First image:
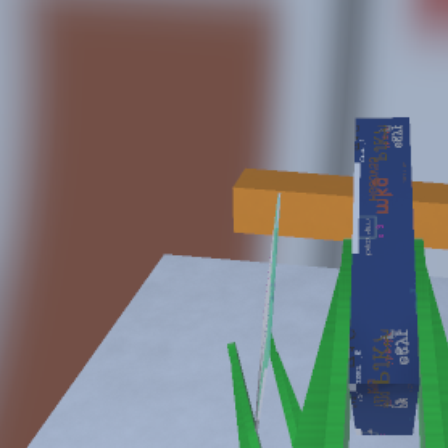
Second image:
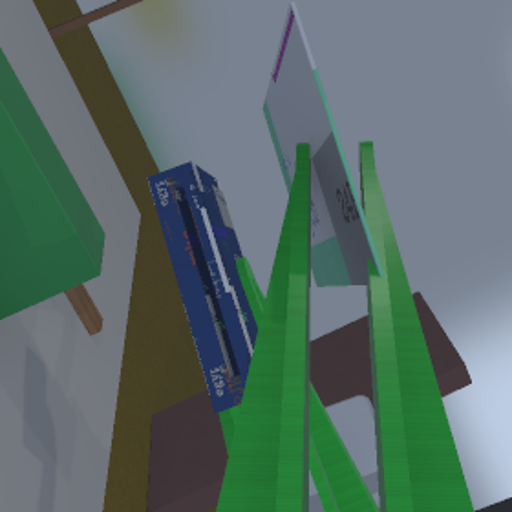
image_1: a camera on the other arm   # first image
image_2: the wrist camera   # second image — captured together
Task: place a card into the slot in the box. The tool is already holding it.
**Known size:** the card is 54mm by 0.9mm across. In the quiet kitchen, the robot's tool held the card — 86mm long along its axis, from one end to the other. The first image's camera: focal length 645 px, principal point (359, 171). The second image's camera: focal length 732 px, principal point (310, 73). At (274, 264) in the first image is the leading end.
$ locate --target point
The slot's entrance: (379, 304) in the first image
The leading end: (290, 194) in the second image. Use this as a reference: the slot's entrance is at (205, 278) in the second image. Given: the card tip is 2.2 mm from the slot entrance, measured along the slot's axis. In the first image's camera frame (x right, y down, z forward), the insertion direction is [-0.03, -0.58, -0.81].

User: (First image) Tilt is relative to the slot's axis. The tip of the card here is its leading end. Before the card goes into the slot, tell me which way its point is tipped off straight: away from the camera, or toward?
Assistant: Away
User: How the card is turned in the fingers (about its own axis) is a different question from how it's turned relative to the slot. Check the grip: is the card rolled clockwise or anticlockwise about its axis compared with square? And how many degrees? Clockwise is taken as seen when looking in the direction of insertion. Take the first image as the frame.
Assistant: Anticlockwise, 17°
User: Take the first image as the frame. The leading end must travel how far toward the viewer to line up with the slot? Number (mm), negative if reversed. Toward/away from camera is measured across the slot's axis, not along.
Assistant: 19.7
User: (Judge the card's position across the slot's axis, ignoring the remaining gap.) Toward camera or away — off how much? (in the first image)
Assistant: 19.7 mm away from the camera.
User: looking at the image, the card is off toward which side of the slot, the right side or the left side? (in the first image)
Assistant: the left side
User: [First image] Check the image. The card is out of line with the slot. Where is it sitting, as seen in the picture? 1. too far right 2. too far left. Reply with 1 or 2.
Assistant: 2
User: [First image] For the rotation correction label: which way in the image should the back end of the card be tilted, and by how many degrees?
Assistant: Right, 12°
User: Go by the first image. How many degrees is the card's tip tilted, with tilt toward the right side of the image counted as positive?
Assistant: 12°
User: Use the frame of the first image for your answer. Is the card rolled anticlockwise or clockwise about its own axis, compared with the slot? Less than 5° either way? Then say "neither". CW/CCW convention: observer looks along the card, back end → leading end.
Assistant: neither
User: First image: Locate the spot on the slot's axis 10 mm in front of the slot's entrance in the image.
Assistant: (379, 318)
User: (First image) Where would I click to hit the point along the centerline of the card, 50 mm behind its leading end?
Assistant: (264, 337)
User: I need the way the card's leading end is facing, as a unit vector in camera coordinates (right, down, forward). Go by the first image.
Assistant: [0.17, -0.63, -0.76]
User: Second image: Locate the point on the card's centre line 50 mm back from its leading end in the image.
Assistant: (311, 167)
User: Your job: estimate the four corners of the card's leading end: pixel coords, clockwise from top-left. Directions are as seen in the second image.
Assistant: (263, 113), (266, 112), (318, 281), (315, 282)
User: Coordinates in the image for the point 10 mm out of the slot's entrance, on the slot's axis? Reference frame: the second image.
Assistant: (197, 277)
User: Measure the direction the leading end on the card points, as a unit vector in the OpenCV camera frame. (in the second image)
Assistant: [-0.12, 0.28, 0.95]
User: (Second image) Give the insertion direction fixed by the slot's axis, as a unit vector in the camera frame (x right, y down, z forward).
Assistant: [0.09, 0.29, 0.95]
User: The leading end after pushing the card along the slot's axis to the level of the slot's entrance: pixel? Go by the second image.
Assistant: (291, 195)
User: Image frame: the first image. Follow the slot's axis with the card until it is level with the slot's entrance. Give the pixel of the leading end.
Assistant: (273, 260)
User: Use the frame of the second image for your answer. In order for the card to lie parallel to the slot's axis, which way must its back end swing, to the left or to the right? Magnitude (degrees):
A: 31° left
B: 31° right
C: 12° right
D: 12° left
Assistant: D
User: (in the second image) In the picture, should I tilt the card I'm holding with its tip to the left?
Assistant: No
